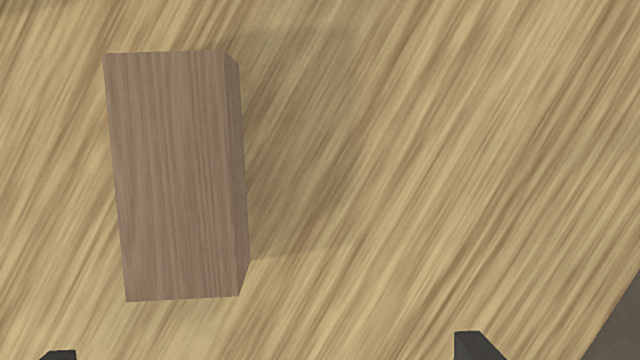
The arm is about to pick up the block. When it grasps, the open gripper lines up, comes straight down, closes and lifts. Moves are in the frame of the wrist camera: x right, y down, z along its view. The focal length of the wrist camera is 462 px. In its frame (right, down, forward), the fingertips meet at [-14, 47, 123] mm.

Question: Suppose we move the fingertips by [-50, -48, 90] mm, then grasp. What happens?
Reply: It's held firmly, and lifts cleanly.

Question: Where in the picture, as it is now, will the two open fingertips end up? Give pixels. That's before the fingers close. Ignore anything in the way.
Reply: [70, 181] and [289, 174]
